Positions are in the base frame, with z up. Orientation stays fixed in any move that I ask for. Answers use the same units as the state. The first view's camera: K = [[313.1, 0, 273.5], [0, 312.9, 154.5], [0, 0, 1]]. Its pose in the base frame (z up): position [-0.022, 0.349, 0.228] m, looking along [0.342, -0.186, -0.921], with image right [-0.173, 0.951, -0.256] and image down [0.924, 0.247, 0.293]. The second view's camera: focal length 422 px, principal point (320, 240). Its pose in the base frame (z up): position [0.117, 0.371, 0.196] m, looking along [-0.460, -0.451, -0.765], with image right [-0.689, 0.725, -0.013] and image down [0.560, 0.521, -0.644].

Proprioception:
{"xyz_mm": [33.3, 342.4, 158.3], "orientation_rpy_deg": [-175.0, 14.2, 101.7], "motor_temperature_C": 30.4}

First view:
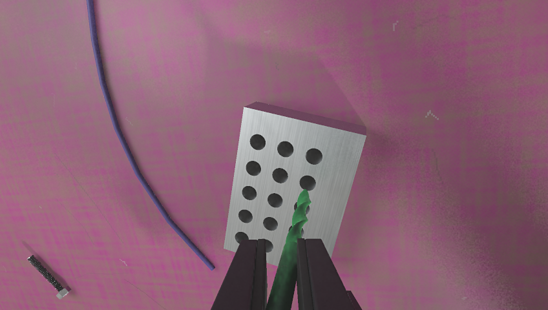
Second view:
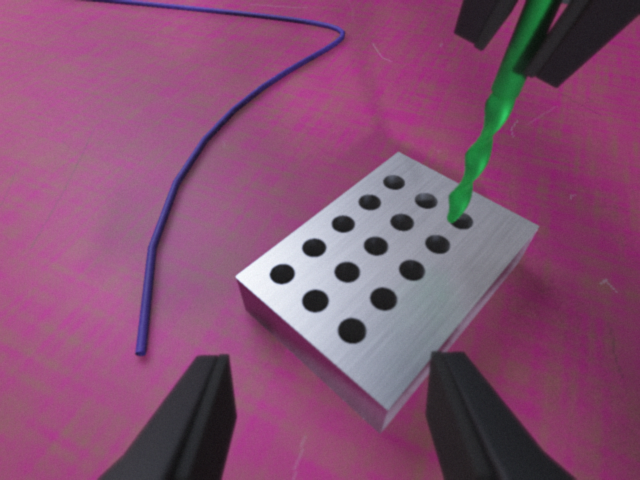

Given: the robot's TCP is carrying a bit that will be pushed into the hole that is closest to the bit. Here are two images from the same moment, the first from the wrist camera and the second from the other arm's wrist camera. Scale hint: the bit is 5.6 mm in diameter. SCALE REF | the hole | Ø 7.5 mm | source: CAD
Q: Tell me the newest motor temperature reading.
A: 30.4 C
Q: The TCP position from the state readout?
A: [33.3, 342.4, 158.3]
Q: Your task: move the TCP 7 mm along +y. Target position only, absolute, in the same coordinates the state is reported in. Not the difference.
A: [33.3, 349.4, 158.3]
